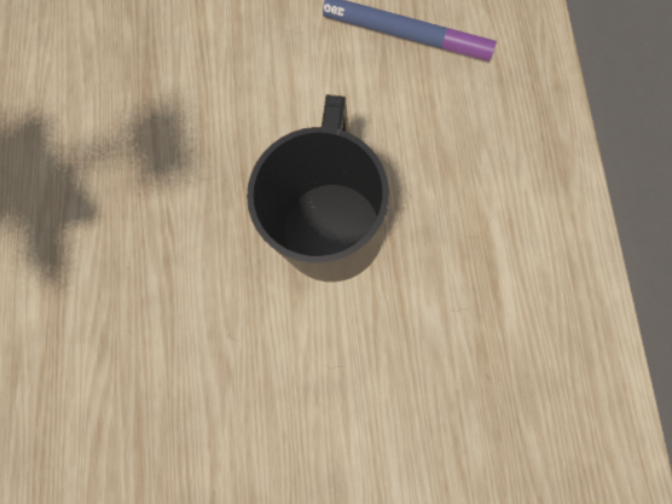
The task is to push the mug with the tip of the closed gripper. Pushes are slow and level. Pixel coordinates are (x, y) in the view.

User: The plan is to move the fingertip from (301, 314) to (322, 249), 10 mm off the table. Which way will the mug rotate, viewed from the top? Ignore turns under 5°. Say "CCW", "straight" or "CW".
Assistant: straight
